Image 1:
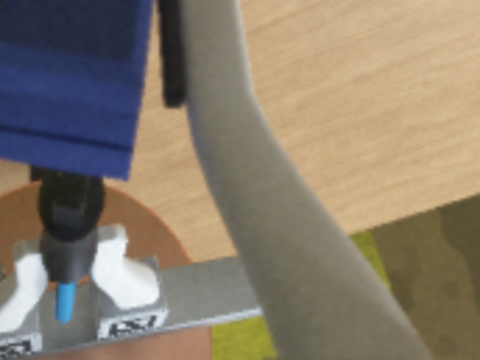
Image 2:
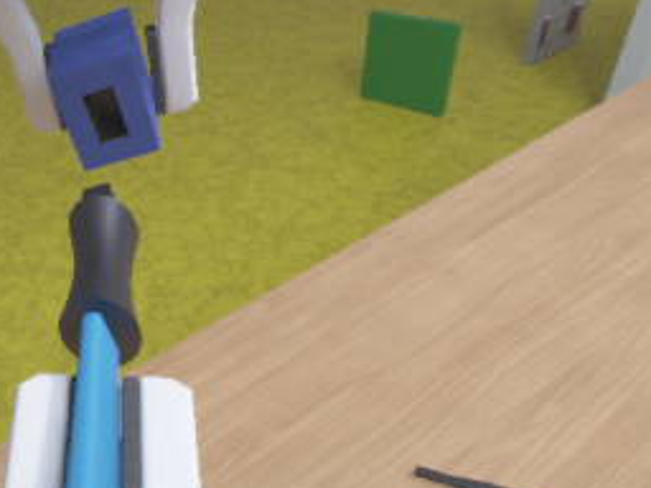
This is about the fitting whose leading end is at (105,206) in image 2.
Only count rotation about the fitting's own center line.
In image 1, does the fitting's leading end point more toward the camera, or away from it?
toward
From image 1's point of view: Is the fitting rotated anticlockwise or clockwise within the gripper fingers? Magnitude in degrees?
clockwise, 20°
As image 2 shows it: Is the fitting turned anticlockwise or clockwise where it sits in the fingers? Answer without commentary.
anticlockwise
